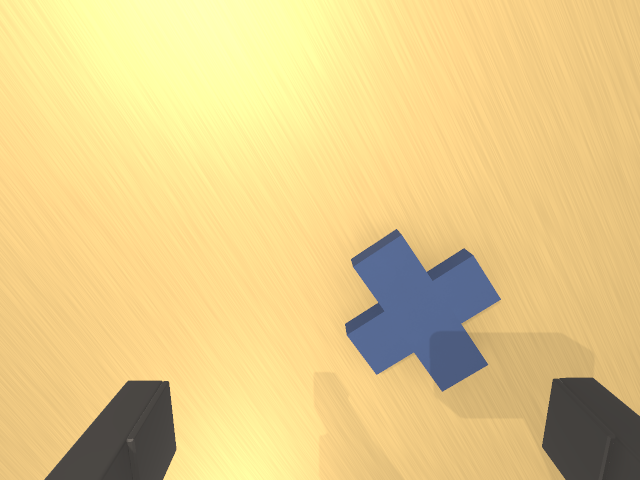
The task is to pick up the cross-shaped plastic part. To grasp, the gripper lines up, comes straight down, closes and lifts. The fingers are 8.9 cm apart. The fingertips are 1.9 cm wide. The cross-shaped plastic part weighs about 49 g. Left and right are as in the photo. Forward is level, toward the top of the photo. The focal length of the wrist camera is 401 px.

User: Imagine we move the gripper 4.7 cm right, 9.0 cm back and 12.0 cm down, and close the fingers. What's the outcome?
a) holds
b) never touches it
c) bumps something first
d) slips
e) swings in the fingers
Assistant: b

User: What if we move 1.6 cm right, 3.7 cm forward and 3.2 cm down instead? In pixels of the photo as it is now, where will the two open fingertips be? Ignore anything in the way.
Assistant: (253, 232) and (557, 231)

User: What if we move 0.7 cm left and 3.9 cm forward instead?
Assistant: (125, 256) and (541, 254)
